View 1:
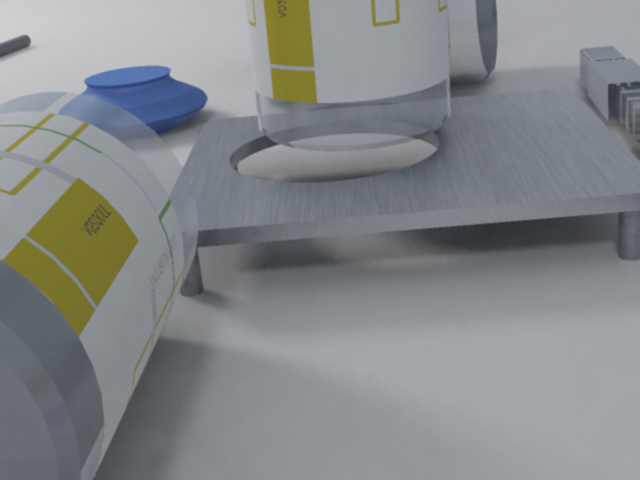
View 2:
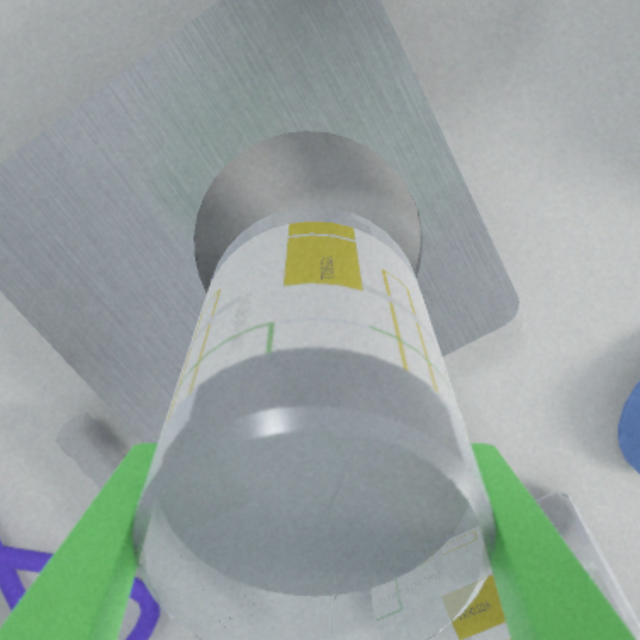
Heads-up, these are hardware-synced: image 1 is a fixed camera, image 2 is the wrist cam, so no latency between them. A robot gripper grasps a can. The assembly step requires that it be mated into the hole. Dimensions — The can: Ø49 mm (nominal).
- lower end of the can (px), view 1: (354, 124)
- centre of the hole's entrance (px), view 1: (334, 148)
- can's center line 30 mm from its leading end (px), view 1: (346, 6)
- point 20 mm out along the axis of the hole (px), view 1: (326, 68)
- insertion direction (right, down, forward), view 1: [0.10, 0.93, 0.36]
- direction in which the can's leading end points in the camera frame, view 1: [0.08, 0.93, 0.37]
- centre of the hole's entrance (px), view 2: (308, 252)
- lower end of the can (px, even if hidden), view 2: (314, 308)
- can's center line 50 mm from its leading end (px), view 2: (314, 430)
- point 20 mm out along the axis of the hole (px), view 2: (309, 287)
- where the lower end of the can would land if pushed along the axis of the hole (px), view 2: (313, 303)
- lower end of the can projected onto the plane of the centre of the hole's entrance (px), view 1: (355, 134)
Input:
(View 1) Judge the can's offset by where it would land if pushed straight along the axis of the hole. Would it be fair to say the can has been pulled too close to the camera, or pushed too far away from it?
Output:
pushed
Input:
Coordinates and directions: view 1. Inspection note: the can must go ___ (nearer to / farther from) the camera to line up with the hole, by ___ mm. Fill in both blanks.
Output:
Nearer to, 11.3 mm
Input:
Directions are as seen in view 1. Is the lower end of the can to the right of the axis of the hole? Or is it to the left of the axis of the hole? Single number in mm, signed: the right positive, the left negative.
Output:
5.7
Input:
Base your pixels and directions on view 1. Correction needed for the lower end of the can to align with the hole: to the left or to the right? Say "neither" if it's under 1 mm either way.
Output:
left
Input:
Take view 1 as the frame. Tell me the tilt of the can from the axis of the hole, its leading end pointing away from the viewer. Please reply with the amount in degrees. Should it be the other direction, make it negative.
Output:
1
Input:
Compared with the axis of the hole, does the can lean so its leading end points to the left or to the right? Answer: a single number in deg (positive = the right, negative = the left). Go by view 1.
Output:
-1
